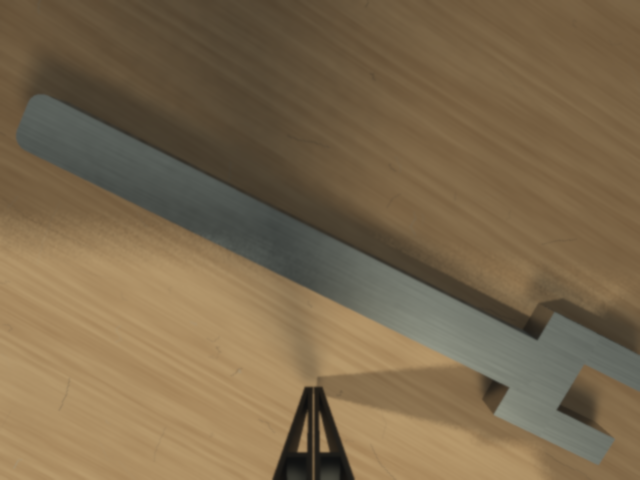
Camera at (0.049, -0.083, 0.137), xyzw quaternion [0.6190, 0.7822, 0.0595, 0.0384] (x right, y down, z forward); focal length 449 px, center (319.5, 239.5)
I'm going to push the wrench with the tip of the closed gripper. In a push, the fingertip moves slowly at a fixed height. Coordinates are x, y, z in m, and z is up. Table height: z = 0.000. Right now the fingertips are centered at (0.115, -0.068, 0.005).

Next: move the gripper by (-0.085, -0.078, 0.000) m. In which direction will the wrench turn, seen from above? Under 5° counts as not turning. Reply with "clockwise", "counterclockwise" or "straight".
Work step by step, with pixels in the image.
The push goes from (313, 394) to (113, 54).
In the image, it goes mostly up.
The center of mass is at (369, 285).
The push's line passes left of the center of mass.
Pushing up, left of the center of mass, turns it clockwise.
Answer: clockwise

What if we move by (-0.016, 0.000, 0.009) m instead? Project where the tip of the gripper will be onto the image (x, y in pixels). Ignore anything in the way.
(325, 360)
